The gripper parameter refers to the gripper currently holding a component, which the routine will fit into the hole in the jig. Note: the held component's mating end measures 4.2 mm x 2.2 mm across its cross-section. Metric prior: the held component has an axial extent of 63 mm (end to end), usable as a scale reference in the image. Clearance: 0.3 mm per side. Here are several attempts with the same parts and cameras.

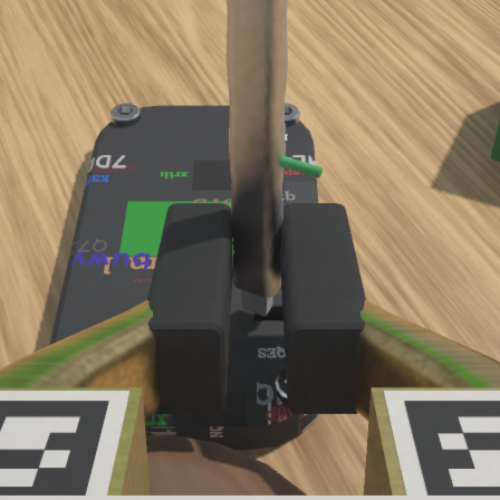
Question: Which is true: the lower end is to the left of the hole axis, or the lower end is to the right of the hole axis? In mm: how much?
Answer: 2.1 mm left

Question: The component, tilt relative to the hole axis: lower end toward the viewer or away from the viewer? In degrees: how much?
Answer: 0°

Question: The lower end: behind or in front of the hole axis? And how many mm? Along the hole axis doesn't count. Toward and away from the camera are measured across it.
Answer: 0.5 mm in front

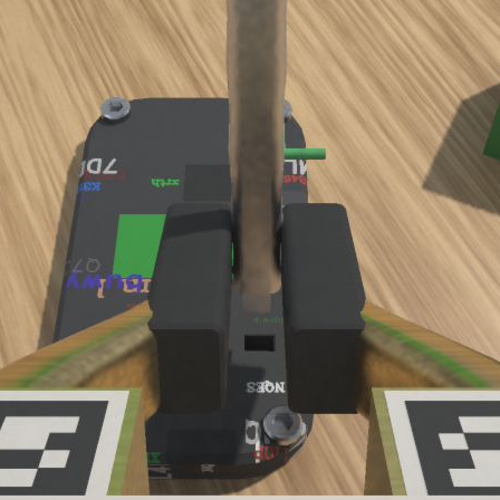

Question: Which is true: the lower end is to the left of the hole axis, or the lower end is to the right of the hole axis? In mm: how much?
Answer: 0.5 mm left

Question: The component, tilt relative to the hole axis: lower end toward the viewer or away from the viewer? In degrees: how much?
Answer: 10° toward

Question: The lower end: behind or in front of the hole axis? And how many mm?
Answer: 1.3 mm behind
